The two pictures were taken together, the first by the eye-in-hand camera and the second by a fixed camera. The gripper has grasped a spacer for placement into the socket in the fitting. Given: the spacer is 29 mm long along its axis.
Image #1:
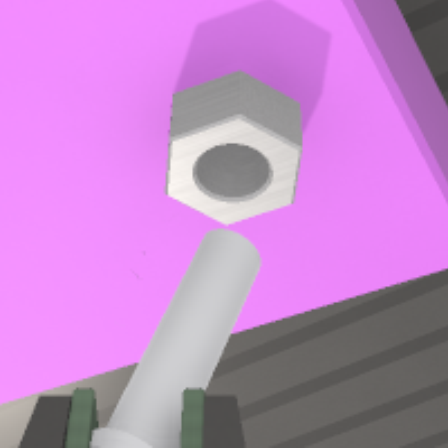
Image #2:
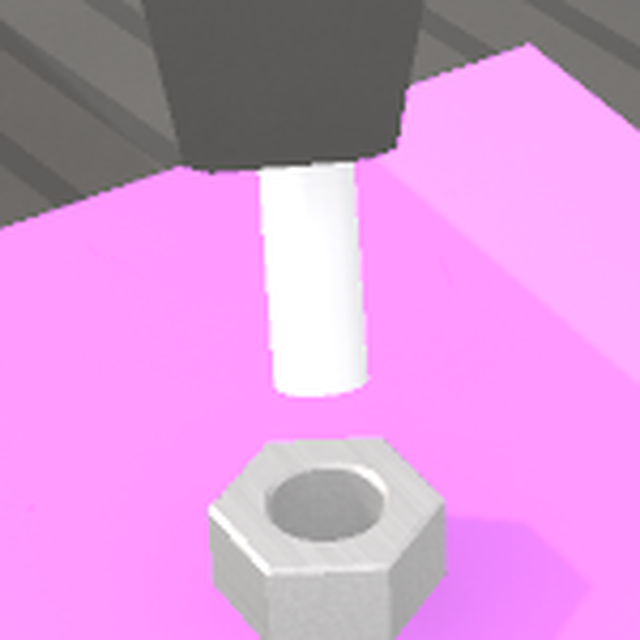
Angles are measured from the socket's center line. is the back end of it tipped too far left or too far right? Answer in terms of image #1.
left

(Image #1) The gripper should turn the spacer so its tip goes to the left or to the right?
So the tip goes to the left.
